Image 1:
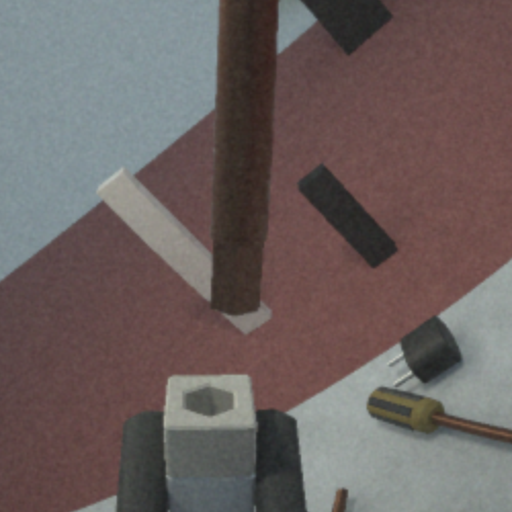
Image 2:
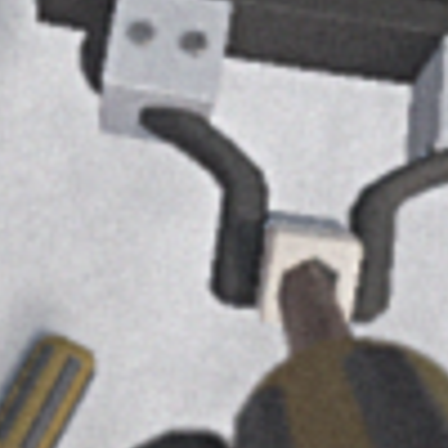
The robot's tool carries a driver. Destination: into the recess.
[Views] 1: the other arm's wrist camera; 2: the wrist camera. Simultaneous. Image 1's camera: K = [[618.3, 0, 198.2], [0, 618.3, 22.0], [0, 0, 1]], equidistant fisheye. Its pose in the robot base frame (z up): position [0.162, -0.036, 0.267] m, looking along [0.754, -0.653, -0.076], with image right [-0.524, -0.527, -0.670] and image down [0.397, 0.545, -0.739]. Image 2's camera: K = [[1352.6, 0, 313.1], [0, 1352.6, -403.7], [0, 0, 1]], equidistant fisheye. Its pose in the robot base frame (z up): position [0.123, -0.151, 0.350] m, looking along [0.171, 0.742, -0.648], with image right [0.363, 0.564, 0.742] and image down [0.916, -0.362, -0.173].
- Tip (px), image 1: (234, 306)
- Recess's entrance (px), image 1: (209, 399)
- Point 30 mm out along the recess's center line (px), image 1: (207, 208)
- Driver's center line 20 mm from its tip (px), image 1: (242, 160)
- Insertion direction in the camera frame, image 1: [0.02, 1.00, 0.01]
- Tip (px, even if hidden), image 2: (302, 288)
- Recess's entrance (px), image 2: (311, 283)
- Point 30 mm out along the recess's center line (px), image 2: (340, 329)
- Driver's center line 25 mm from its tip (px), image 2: (315, 329)
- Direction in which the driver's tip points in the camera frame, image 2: [-0.07, 0.31, 0.95]
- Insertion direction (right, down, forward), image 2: [-0.12, 0.30, 0.95]
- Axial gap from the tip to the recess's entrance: 17 mm
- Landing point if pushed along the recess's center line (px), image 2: (289, 265)
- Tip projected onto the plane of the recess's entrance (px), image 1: (234, 407)
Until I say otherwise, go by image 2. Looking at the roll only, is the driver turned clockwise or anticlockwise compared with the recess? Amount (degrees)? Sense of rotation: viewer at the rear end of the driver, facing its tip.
4.1° clockwise
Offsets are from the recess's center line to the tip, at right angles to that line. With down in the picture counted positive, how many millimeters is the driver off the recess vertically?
-3 mm
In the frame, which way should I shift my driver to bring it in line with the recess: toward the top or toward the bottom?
bottom
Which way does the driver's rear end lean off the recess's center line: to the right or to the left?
Left
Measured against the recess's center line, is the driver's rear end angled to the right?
No
